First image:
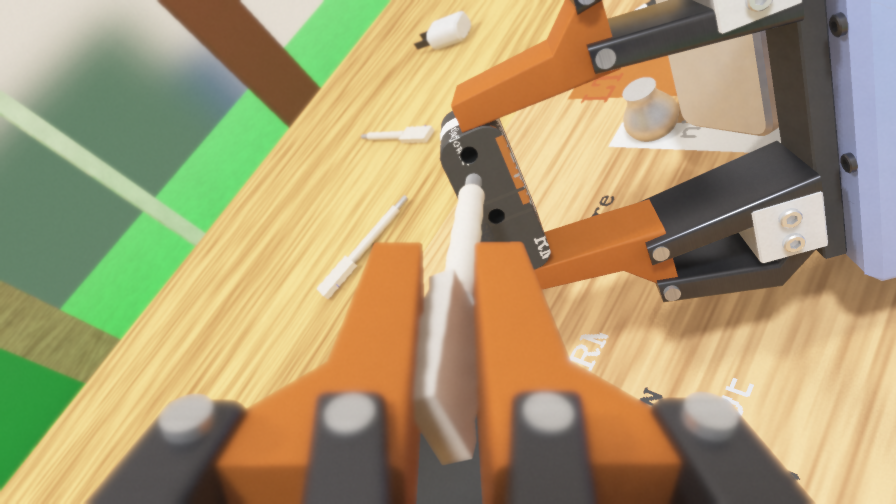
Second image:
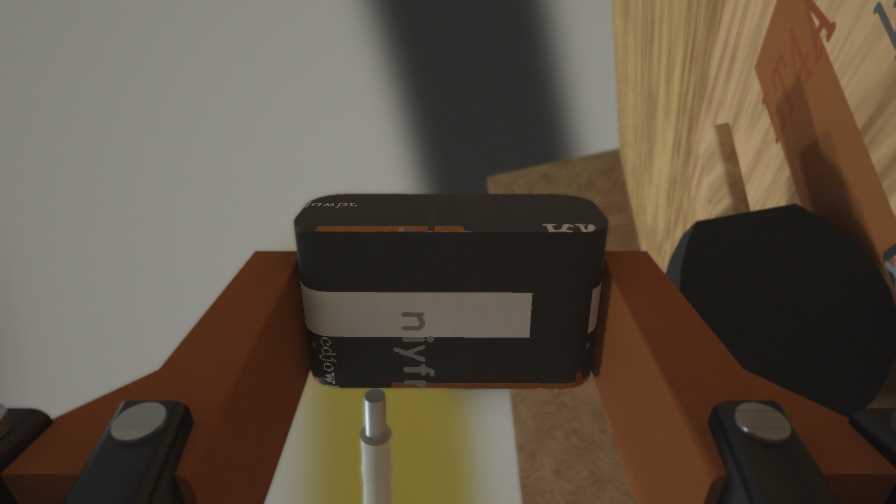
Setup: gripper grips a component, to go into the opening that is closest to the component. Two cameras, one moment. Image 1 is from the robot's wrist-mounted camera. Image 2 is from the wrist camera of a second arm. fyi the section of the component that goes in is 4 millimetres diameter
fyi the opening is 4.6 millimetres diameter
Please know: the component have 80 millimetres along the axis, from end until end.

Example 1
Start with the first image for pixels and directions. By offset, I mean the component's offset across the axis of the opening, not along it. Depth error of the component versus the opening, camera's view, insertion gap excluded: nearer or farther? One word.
farther
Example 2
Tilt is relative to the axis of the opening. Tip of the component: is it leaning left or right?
Right.
